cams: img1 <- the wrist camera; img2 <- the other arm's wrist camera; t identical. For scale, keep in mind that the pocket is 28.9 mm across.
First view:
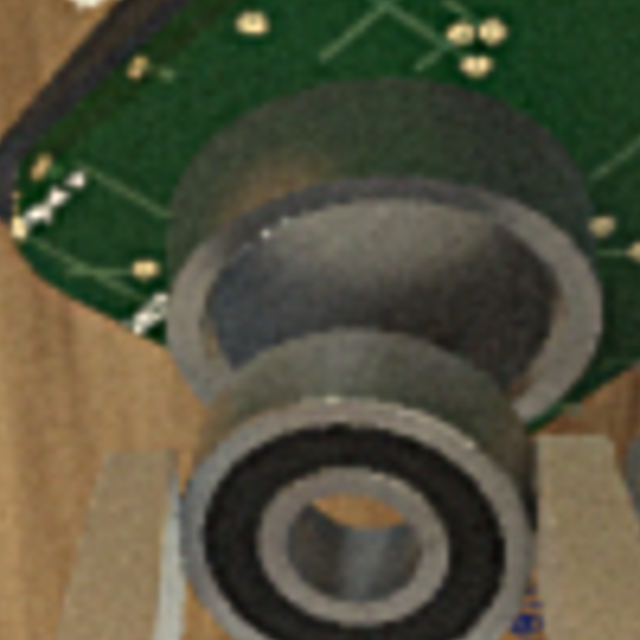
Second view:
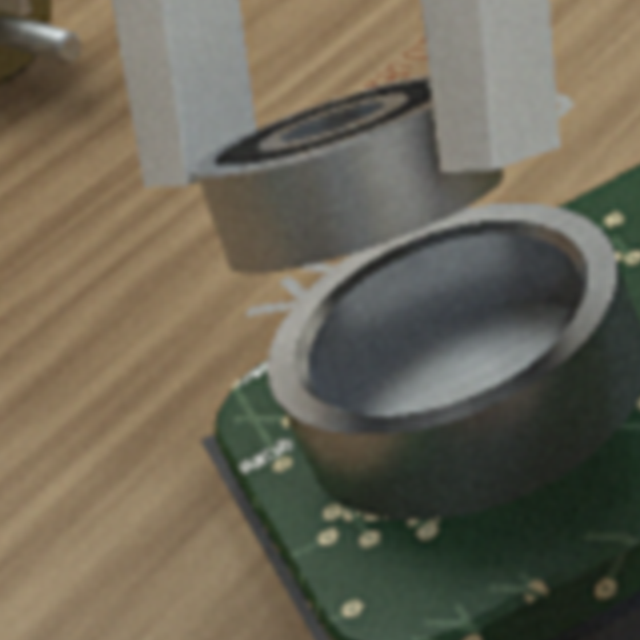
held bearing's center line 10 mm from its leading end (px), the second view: x=332, y=121
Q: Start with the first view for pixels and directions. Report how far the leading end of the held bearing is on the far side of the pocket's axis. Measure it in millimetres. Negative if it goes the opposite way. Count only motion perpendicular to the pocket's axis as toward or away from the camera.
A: 2.3
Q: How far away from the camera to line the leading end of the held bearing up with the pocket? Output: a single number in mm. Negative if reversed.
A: -2.3
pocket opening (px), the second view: x=438, y=313
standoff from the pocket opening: 13.8 mm
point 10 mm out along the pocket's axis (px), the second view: x=405, y=234
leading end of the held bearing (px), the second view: x=365, y=218
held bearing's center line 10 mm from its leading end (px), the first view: x=353, y=549
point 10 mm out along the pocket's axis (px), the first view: x=388, y=420
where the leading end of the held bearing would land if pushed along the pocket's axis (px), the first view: x=361, y=346
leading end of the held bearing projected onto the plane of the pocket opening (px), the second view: x=413, y=328
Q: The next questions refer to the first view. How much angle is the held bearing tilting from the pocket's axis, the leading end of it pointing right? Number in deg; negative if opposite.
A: 7
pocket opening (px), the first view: x=383, y=327
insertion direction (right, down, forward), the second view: [0.38, 0.79, 0.48]
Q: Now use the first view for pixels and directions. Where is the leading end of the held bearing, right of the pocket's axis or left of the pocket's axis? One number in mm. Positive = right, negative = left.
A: -1.9
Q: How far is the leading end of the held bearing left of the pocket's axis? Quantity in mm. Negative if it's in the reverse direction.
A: 1.9
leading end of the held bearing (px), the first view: x=366, y=475
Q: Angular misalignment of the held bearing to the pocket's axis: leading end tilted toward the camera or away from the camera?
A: away
